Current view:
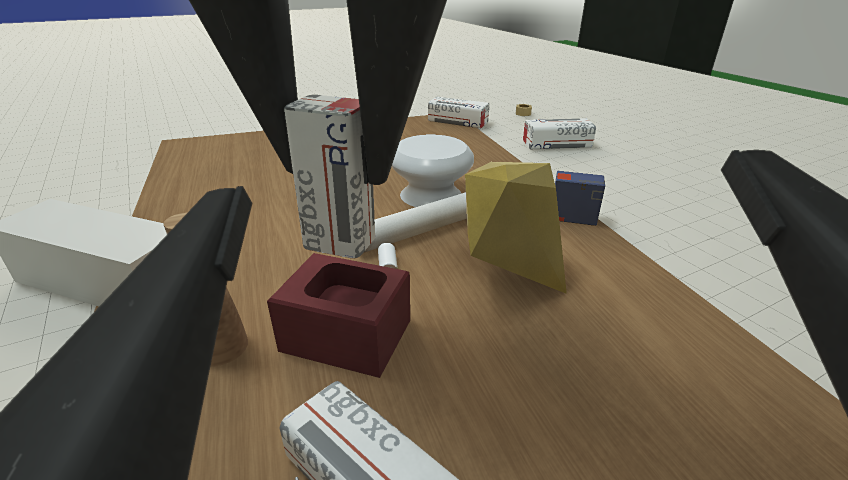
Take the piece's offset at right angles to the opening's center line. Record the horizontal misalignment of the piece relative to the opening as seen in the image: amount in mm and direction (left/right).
0.8 mm left
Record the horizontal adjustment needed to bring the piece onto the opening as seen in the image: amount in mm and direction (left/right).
0.8 mm right
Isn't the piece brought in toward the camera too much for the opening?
No
